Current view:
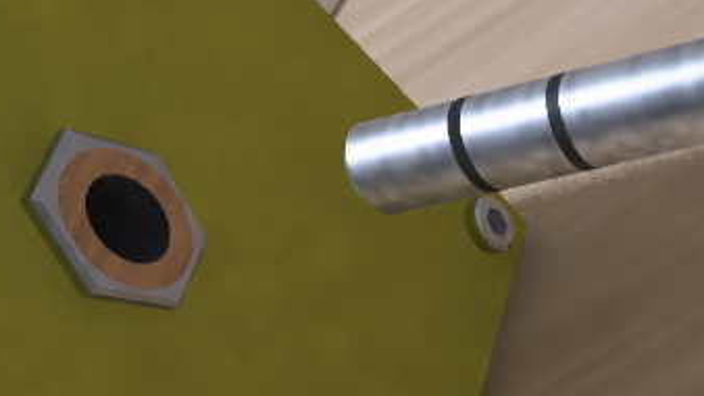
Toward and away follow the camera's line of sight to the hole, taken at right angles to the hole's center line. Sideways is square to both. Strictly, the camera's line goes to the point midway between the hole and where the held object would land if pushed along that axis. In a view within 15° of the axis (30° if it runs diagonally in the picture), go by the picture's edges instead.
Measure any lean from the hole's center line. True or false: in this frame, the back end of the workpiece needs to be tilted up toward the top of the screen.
True
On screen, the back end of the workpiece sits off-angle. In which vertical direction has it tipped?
Down
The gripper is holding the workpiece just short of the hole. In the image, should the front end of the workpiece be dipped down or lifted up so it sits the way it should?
down
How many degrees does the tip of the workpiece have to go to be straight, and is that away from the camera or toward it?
4°, away from the camera
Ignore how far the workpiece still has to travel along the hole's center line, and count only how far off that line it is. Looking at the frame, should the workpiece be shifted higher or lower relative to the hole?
Higher
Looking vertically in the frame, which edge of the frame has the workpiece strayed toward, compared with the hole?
The bottom edge
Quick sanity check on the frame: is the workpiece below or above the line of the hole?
Below
